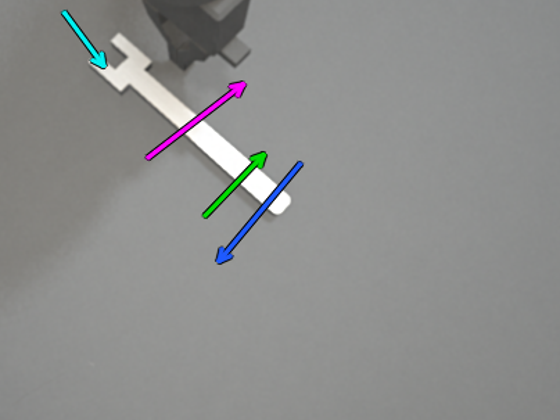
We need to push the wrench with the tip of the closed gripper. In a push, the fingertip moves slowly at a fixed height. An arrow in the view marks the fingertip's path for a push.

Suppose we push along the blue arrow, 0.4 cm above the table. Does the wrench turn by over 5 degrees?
Yes
